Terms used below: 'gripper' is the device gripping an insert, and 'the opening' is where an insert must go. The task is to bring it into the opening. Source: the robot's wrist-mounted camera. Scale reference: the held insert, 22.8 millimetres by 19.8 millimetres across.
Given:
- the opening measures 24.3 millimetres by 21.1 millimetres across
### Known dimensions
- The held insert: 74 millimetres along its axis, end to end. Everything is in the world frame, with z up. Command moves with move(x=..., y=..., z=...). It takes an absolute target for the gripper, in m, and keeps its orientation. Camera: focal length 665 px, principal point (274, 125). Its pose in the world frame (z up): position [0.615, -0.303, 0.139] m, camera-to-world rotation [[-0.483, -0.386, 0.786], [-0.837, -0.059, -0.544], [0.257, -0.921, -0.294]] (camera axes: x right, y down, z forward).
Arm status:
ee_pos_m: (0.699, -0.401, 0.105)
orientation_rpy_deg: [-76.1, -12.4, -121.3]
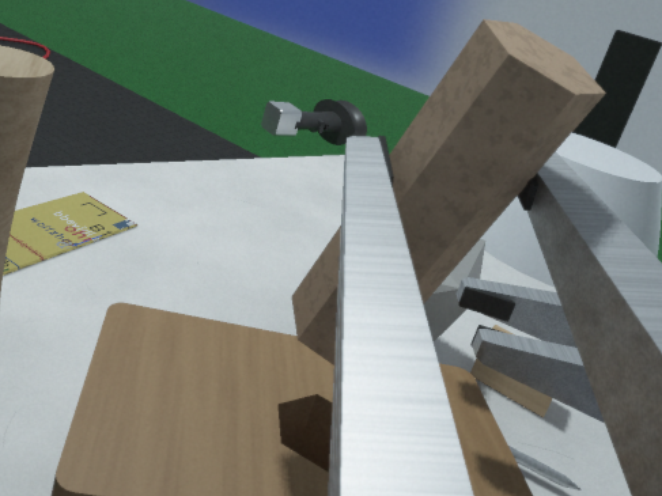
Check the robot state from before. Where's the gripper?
(0.699, -0.401, 0.105)
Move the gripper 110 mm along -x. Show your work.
Now at (0.699, -0.401, 0.105)
Move by (-0.110, 0.000, 0.000)
x: 0.699 - 0.110 = 0.589
y: -0.401 + 0.000 = -0.401
z: 0.105 + 0.000 = 0.105
Answer: move(x=0.589, y=-0.401, z=0.105)
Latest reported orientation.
[-76.1, -12.4, -121.3]
